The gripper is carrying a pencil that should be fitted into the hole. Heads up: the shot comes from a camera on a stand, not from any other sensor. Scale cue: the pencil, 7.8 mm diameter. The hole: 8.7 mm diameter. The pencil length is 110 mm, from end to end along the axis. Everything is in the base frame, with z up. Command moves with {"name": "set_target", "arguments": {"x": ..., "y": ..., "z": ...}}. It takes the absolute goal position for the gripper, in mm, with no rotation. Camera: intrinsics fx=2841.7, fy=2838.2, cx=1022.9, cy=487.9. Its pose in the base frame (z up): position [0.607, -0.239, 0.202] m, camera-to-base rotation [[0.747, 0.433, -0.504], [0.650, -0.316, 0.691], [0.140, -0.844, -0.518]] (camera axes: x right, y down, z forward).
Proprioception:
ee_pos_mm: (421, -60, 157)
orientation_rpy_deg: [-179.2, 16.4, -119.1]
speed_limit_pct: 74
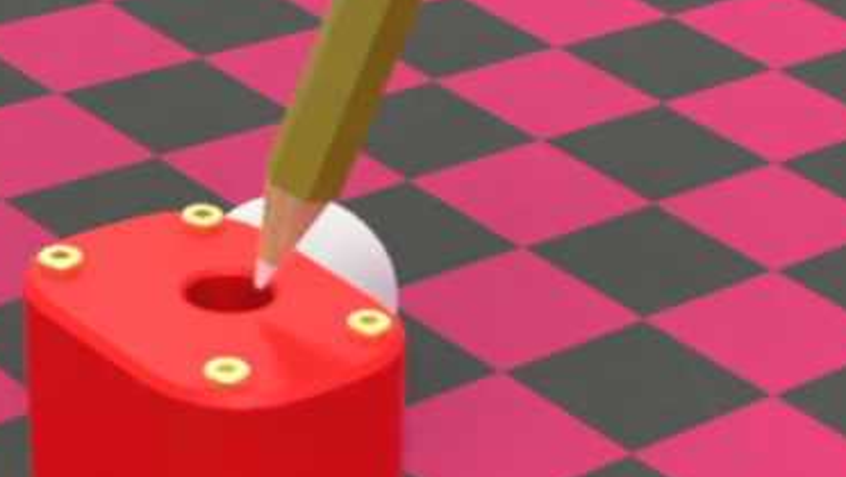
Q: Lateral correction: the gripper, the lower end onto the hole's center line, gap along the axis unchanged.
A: {"name": "set_target", "arguments": {"x": 416, "y": -60, "z": 157}}
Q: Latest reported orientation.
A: [-179.2, 16.4, -119.1]
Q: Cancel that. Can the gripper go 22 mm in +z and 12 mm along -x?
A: {"name": "set_target", "arguments": {"x": 409, "y": -60, "z": 179}}
